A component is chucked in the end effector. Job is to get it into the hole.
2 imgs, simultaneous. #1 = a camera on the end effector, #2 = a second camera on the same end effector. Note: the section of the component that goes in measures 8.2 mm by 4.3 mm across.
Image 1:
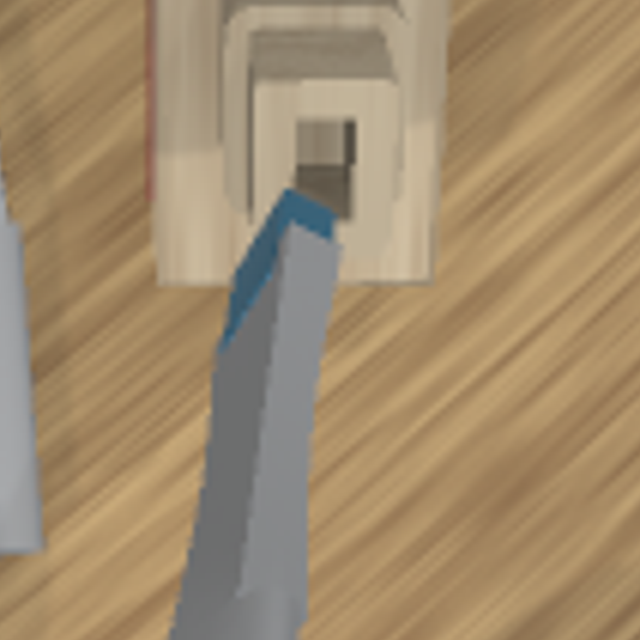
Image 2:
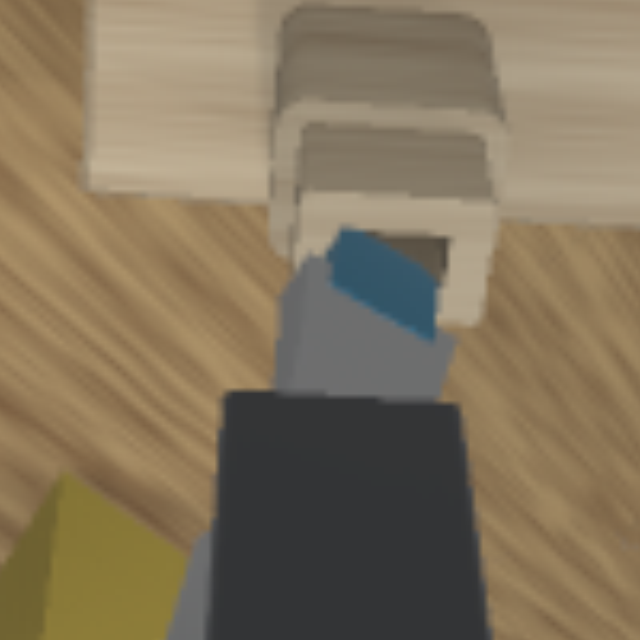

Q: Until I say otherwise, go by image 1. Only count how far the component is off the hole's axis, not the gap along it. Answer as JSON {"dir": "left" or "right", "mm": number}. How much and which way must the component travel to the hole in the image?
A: {"dir": "right", "mm": 3.2}
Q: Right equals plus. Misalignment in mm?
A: -3.2 mm
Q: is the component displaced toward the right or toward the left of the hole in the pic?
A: toward the left
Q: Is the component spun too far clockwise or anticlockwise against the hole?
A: clockwise
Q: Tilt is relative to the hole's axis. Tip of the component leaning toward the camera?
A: Yes
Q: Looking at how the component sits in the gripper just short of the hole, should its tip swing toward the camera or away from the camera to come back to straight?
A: Its tip should swing 5° away from the camera.
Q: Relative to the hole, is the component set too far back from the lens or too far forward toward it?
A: Too far back from the lens, 1.0 mm.
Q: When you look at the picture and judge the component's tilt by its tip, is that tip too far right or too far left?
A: The tip is too far right.
